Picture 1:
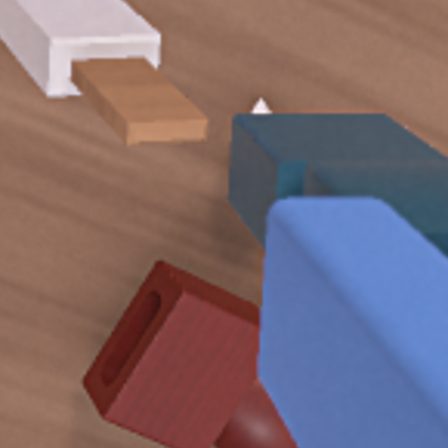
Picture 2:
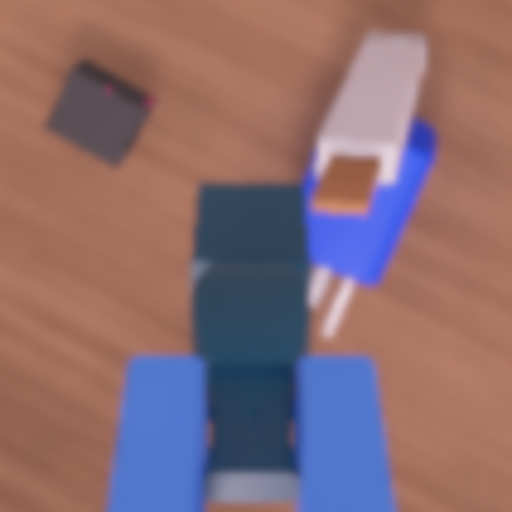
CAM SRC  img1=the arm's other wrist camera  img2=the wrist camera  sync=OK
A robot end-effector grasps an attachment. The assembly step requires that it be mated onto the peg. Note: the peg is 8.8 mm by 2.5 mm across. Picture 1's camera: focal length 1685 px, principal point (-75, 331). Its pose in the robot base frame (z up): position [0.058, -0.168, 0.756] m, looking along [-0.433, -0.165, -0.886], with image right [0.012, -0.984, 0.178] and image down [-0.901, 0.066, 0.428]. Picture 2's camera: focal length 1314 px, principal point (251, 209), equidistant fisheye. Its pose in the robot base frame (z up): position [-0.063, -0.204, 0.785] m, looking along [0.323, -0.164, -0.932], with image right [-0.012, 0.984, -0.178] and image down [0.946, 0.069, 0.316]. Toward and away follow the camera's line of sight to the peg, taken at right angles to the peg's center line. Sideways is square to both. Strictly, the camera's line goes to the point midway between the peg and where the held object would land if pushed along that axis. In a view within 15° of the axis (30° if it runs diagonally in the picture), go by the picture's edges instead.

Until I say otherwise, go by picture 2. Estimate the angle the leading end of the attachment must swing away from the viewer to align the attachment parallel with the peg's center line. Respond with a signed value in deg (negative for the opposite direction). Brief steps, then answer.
Leading end at (251, 211)
50 mm back along its center line: (251, 408)
If it were straight, that would be at (172, 352)
The difference has a component of 23.3 px away from the viewer
At about 7.72 px/mm, that's 23.3 / 7.72 = 3.0 mm
Its rear end leans asin(3.0 / 50) = 3° that way, so its leading end points toward the viewer
Answer: 3

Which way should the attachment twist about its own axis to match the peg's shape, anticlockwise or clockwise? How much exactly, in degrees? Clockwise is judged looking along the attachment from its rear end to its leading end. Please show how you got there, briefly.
Across its leading end, its midline runs from (198, 211) to (304, 211)
Matched to the peg, that would run from (198, 211) to (304, 211)
So it's rolled about 0°
Answer: 0 degrees

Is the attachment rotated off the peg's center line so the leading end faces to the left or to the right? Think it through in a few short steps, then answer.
Leading end at (251, 211)
50 mm back along its center line: (251, 408)
If it were straight, that would be at (172, 352)
The difference has a component of 94.6 px to the right
At about 8.76 px/mm, that's 94.6 / 8.76 = 10.8 mm
Its rear end leans asin(10.8 / 50) = 12° that way, so its leading end points to the left
Answer: left
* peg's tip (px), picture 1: (169, 134)
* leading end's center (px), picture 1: (306, 158)
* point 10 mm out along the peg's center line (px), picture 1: (200, 167)
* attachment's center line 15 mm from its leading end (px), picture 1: (341, 192)
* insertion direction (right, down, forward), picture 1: [-0.18, -0.43, 0.89]
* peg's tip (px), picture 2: (339, 207)
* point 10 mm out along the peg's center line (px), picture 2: (331, 229)
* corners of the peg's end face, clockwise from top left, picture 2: (315, 201), (363, 205), (363, 213), (314, 209)
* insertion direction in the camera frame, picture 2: [0.18, -0.32, 0.93]
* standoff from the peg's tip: 6.9 mm
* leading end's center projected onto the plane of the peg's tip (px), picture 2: (259, 196)
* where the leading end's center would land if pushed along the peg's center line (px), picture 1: (282, 136)
